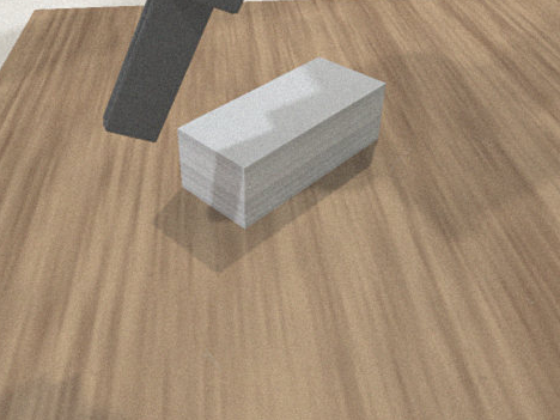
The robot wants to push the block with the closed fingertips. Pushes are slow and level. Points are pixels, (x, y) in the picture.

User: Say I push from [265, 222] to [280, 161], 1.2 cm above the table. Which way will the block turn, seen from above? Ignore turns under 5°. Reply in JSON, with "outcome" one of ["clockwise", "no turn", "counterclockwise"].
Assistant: {"outcome": "clockwise"}
